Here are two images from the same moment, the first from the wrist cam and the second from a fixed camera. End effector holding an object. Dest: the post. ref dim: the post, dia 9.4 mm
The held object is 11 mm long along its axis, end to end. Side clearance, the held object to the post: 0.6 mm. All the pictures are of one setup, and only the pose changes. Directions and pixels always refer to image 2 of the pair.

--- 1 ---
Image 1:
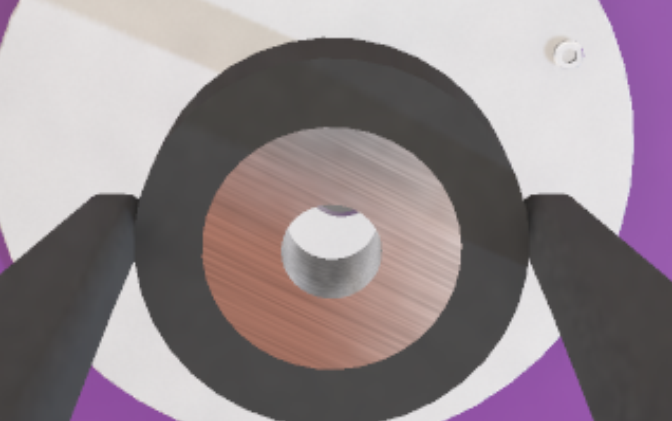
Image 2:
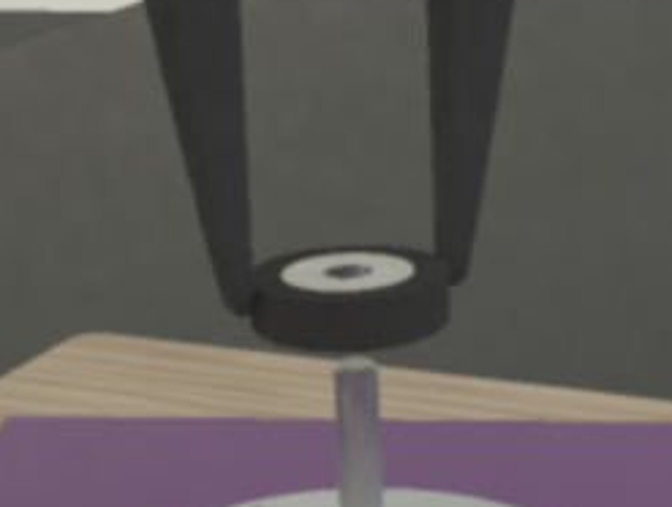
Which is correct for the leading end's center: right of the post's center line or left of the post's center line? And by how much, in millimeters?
Left, 0.9 mm

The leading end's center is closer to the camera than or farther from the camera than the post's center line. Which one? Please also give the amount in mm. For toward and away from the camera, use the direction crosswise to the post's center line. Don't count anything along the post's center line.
Closer, 1.1 mm

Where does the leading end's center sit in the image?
x=349, y=322

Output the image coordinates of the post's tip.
x=355, y=363

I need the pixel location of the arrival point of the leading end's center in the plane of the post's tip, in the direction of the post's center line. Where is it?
x=351, y=365

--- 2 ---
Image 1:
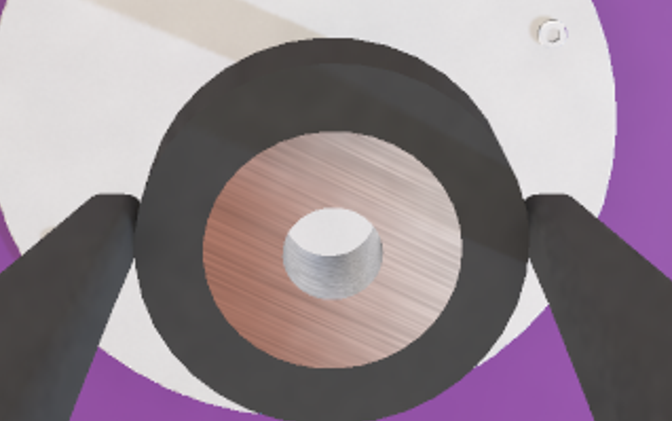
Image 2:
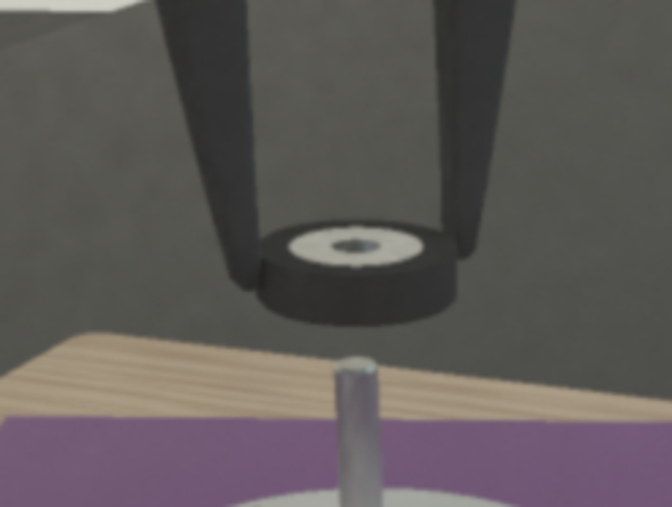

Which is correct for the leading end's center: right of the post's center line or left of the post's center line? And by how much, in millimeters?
Right, 0.6 mm

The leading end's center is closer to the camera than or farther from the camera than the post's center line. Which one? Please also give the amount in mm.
Closer, 1.4 mm

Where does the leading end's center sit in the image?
x=355, y=297

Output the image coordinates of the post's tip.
x=355, y=363

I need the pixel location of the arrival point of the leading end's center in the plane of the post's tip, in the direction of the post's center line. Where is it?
x=358, y=365
